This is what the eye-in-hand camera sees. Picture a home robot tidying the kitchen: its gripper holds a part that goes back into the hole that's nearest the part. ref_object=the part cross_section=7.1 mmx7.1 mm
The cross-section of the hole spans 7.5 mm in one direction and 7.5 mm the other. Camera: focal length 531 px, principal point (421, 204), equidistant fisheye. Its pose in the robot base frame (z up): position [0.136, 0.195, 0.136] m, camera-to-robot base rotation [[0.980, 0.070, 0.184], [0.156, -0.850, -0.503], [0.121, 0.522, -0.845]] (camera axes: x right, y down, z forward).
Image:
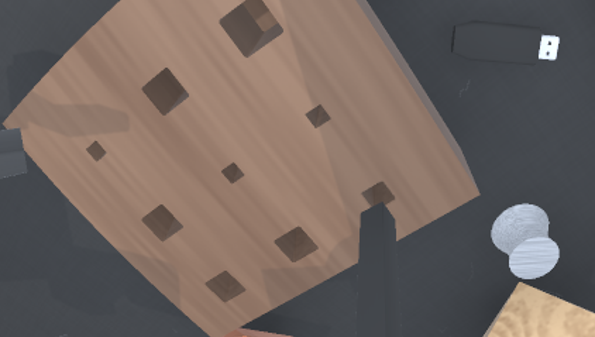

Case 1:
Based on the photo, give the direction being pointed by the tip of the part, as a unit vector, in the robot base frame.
[0.05, -0.01, -1.00]
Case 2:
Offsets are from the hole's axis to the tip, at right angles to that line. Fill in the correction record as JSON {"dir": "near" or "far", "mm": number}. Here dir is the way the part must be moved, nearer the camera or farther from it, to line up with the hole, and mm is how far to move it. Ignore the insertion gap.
{"dir": "far", "mm": 2.1}
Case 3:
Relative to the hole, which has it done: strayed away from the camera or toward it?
toward
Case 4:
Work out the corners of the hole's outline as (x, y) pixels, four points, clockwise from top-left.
(361, 193), (382, 181), (395, 199), (374, 211)
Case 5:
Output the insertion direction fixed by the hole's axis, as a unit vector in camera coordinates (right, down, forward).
[-0.12, -0.52, 0.84]
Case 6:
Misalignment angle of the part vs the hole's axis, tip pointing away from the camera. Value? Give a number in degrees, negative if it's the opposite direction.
1
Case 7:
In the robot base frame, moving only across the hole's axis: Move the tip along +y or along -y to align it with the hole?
-y
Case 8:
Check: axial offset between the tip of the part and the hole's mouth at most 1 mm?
No
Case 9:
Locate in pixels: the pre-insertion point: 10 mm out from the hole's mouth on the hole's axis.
(380, 214)
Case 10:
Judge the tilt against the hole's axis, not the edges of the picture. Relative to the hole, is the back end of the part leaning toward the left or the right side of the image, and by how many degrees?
Toward the left side, 3 degrees
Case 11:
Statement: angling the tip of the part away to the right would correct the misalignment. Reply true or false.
false
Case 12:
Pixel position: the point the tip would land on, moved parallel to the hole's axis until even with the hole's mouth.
(375, 190)
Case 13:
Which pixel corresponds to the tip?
(378, 215)
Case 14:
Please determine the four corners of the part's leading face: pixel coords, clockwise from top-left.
(360, 212), (382, 200), (395, 219), (373, 230)
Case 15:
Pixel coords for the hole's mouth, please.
(378, 196)
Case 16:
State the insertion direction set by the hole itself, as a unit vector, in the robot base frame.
[0.00, 0.00, -1.00]
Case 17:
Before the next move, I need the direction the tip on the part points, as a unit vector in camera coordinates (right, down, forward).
[-0.07, -0.51, 0.86]
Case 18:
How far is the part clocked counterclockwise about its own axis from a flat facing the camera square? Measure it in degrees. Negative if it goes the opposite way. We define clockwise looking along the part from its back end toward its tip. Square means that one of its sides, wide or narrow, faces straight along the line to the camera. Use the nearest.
31
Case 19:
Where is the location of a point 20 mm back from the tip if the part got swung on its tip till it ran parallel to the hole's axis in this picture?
(382, 260)
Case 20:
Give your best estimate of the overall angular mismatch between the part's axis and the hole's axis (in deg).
3
